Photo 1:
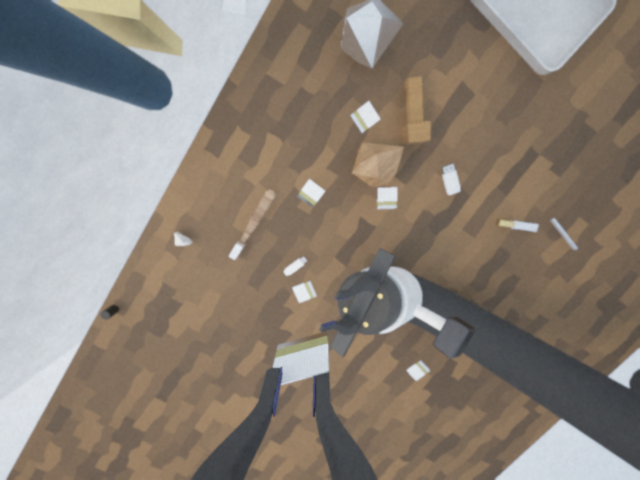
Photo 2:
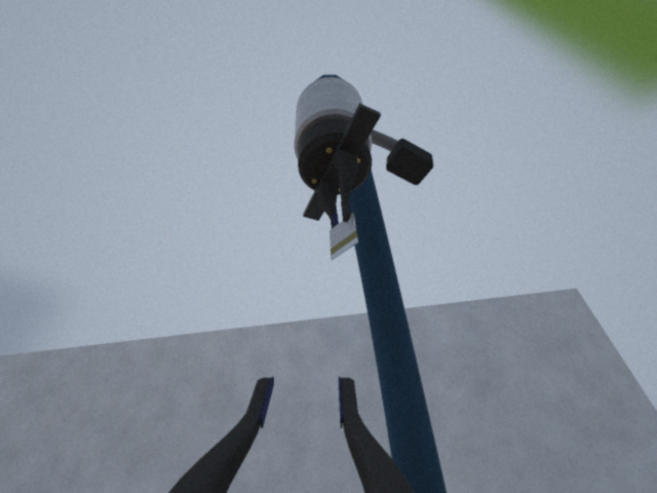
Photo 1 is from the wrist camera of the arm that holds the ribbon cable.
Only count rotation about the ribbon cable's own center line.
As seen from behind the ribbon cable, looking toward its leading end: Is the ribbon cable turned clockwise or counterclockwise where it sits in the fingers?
Counterclockwise
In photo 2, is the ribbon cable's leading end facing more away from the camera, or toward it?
Toward
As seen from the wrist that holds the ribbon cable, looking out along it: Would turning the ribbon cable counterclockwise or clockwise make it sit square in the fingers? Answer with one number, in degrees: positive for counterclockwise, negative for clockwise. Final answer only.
-18
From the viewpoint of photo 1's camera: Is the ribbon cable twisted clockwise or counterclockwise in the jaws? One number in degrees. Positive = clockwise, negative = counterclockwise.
-18
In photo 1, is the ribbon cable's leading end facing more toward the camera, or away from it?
Away
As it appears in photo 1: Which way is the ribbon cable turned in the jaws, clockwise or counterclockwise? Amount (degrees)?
18° counterclockwise
